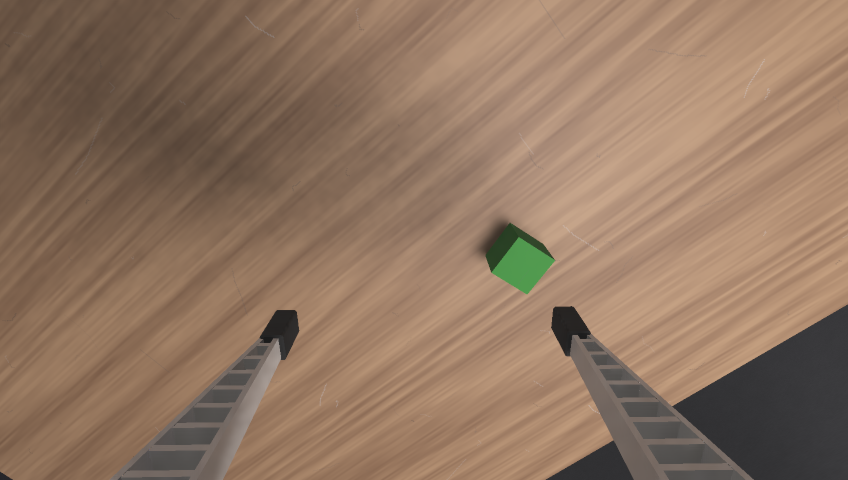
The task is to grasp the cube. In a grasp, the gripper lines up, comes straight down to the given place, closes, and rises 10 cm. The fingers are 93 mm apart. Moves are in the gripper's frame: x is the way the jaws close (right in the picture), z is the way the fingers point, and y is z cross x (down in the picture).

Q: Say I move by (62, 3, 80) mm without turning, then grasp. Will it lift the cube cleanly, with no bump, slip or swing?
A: No
